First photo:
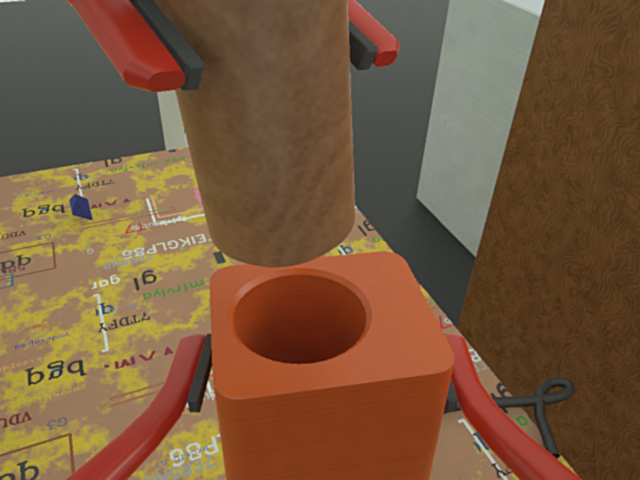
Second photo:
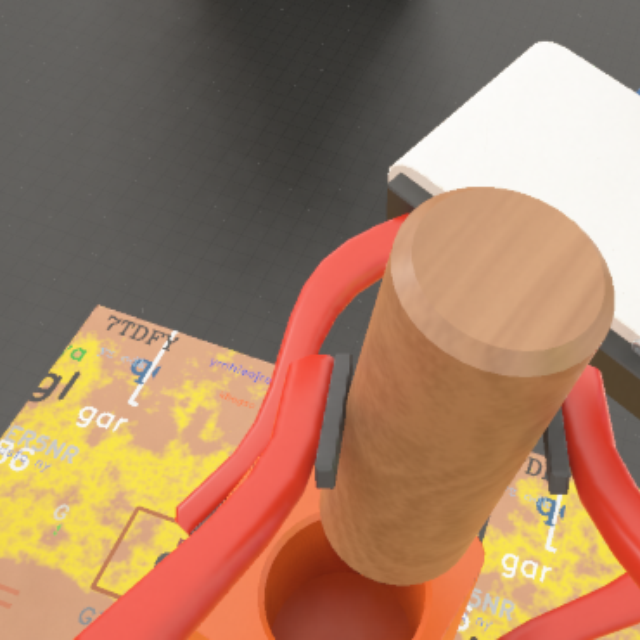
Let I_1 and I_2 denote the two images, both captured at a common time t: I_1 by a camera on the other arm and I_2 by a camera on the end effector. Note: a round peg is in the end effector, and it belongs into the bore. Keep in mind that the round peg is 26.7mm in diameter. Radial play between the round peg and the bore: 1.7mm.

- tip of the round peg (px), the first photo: (283, 227)
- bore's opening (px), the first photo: (299, 311)
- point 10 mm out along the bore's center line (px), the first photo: (299, 275)
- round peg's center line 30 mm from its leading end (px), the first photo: (261, 69)
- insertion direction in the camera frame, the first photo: [-0.01, 0.83, 0.56]
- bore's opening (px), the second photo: (345, 590)
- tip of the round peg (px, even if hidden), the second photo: (397, 509)
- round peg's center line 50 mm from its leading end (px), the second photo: (467, 356)
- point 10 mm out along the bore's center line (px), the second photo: (347, 571)
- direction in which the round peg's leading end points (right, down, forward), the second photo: [-0.22, 0.62, 0.76]
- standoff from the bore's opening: 27.6 mm
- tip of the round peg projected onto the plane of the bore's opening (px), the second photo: (386, 567)
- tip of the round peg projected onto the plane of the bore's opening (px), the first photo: (286, 336)

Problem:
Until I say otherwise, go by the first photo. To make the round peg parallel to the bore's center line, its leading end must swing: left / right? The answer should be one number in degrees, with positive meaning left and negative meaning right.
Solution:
5

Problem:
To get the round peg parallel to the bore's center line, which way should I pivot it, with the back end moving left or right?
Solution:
right

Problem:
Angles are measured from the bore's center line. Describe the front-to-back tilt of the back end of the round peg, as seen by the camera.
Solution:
Leaning toward the camera

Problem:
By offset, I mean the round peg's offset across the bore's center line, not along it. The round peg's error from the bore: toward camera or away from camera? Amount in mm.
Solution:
Toward camera, 8.2 mm.

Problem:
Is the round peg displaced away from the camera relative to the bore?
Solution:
No

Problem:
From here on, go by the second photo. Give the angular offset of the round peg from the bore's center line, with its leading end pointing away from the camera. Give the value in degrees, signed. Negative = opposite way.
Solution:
-1

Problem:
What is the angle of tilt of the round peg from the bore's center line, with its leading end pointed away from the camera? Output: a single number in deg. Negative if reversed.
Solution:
-1
